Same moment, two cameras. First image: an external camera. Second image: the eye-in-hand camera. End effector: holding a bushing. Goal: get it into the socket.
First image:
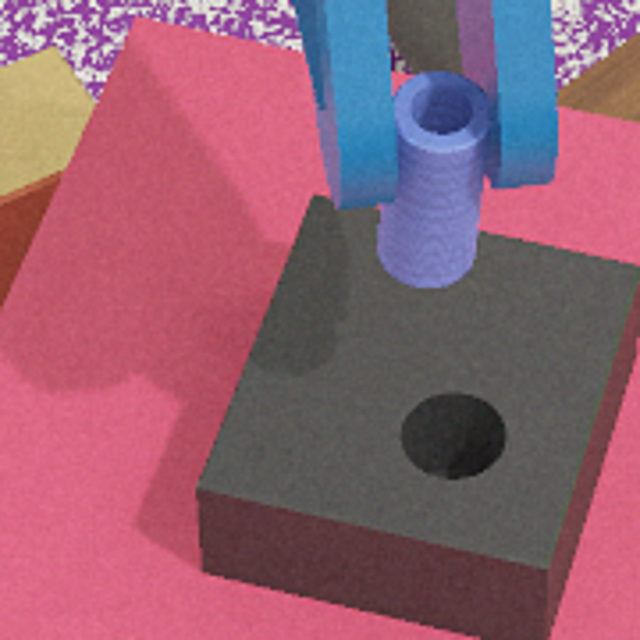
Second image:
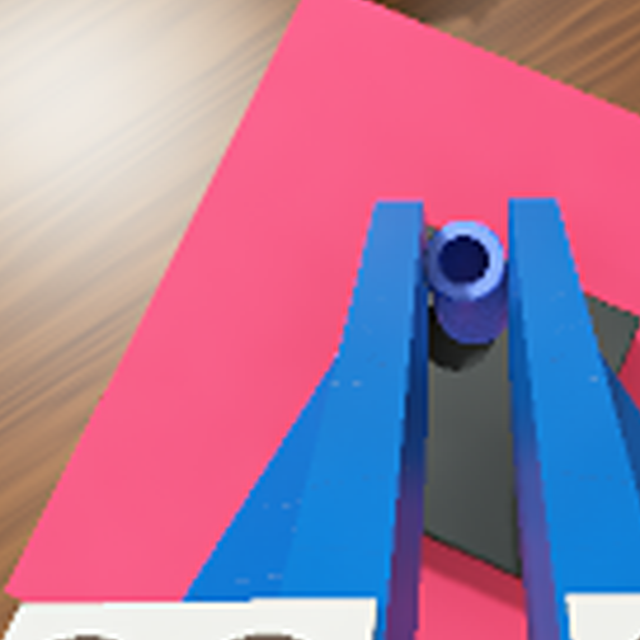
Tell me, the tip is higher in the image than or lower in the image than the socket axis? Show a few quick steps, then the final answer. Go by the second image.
Tip at (474, 307), socket at (456, 332)
Gap along the axis ≈ 25.0 mm
Pushed straight in, it lands at (474, 342)
Its miss has a component of 10.1 px down in the image
Scale that way ≈ 8.19 px/mm
Offset = 10.1 / 8.19 = 1.2 mm
=> lower
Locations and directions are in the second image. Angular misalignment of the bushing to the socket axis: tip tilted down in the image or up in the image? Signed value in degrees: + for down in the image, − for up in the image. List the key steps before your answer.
Tip at (474, 307)
10 mm back along its center line: (469, 283)
If it were straight, that would be at (474, 290)
The difference has a component of 6.5 px up in the image
At about 9.74 px/mm, that's 6.5 / 9.74 = 0.7 mm
Its back end leans asin(0.7 / 10) = 4° that way, so its tip points down in the image
=> 4
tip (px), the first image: (426, 248)
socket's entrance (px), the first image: (453, 435)
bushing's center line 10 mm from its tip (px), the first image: (434, 176)
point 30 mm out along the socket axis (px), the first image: (455, 217)
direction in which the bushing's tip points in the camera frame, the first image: [-0.09, 0.66, 0.75]
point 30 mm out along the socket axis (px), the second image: (453, 287)
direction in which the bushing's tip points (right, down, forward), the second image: [0.05, 0.32, 0.95]
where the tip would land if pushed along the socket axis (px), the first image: (426, 427)
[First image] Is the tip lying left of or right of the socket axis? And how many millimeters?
2.4 mm left
